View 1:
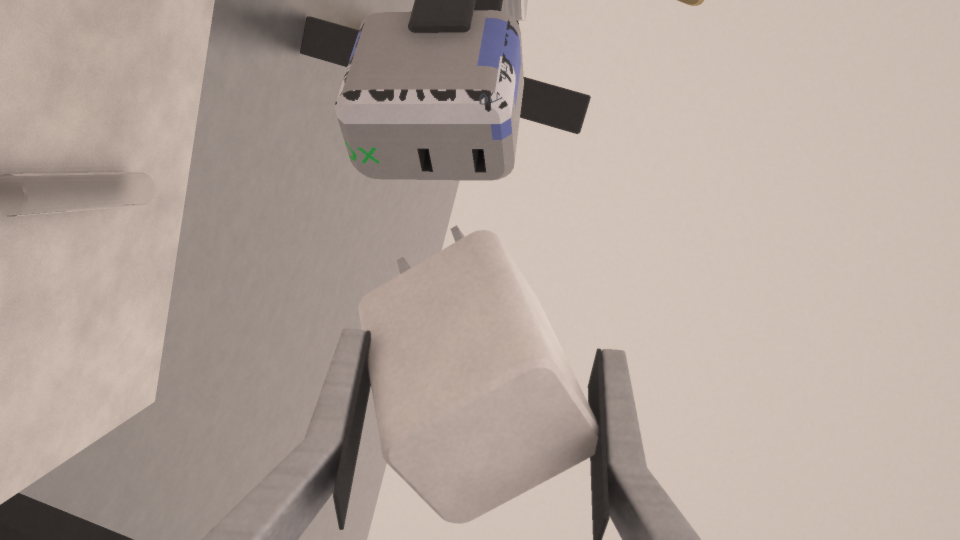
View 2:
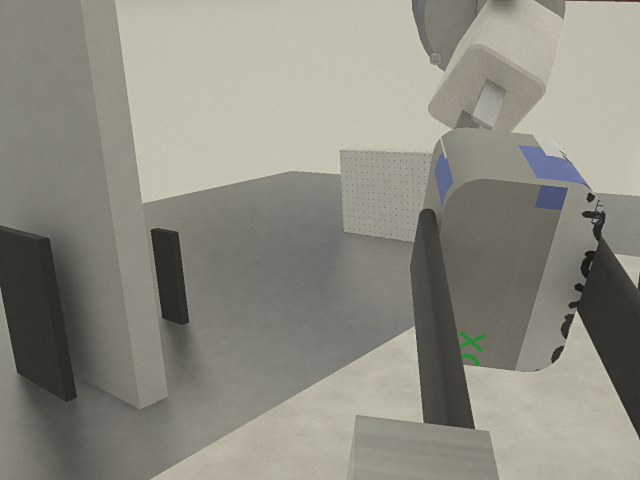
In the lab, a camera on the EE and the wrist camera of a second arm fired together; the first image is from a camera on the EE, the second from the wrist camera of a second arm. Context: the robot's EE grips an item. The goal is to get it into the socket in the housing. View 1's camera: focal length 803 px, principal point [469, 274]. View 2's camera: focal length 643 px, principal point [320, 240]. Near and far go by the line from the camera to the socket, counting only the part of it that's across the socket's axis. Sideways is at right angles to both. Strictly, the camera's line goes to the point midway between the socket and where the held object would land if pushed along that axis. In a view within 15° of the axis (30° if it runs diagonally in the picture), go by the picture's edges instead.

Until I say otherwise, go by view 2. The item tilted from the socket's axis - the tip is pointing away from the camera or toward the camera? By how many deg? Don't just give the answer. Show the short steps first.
Tip at [468, 140]
50 mm back along its center line: [505, 45]
If it were straight, that would be at [449, 90]
The difference has a component of 26.6 px toward the camera
At about 3.04 px/mm, that's 26.6 / 3.04 = 8.8 mm
Its back end leans asin(8.8 / 50) = 10° that way, so its tip points away from the camera
So: 10° away
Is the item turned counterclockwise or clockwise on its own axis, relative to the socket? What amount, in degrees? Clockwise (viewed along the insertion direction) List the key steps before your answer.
Across its tip, its midline runs from [458, 133] to [478, 146]
Matched to the socket, that would run from [456, 137] to [479, 142]
So it's rolled about 22° counterclockwise
So: 22° counterclockwise
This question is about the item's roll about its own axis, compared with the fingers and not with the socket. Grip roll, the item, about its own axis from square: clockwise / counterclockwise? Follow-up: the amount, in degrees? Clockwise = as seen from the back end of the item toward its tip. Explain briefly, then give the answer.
Across its tip, its midline runs from [458, 133] to [478, 146]
Square in the fingers, that would run from [456, 138] to [480, 141]
So it's rolled about 31° counterclockwise
So: 31° counterclockwise
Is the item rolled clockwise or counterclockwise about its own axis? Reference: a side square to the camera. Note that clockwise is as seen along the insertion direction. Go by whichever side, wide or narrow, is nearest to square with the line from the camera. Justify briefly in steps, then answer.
Across its tip, its midline runs from [458, 133] to [478, 146]
Square to the camera, that would run from [456, 136] to [479, 144]
So it's rolled about 15° counterclockwise
So: Counterclockwise
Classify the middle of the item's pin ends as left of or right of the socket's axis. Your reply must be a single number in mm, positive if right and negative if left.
4.3
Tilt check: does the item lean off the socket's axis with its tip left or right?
Left
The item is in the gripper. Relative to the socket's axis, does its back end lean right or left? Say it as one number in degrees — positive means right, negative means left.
24
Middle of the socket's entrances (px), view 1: [452, 160]
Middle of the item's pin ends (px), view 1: [433, 252]
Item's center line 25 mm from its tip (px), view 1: [457, 326]
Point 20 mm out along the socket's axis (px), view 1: [439, 225]
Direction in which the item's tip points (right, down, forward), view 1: [-0.21, -0.55, 0.81]
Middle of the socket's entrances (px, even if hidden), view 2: [464, 187]
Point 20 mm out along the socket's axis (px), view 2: [455, 155]
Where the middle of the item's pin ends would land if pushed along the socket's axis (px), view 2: [485, 185]
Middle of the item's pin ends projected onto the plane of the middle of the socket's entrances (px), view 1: [453, 146]
